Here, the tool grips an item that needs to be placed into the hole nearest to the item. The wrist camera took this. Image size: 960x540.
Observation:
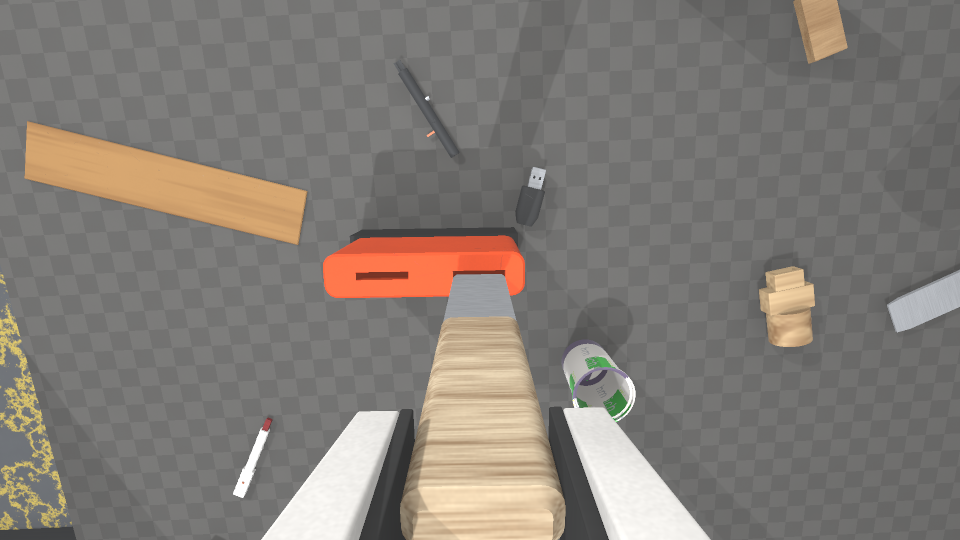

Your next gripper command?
It's lined up and straight, so guide it straight in.
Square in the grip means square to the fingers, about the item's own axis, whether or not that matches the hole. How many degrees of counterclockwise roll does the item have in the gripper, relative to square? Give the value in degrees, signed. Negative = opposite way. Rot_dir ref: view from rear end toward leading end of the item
0
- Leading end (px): (479, 275)
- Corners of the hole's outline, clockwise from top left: (452, 270), (505, 270), (505, 277), (452, 278)
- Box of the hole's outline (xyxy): [452, 270, 505, 278]
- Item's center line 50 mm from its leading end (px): (479, 307)
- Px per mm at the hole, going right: 2.2
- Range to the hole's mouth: 21.2 cm
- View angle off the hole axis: 13°
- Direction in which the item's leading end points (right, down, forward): [-0.01, -0.21, 0.98]
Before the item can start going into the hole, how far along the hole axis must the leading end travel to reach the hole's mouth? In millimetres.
Can't tell exactly when looking along the axis: roughly 0 to 13 mm. A side view would settle it.
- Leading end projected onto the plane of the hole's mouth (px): (479, 274)
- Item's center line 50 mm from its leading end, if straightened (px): (479, 307)
